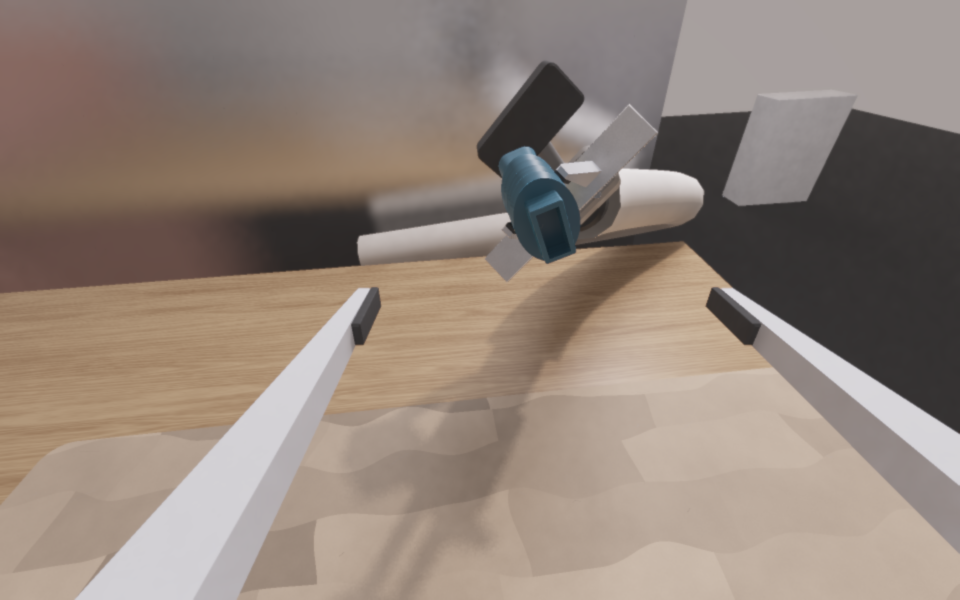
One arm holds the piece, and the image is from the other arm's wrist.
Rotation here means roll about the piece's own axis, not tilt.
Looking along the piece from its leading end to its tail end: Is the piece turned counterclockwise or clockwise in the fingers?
Clockwise
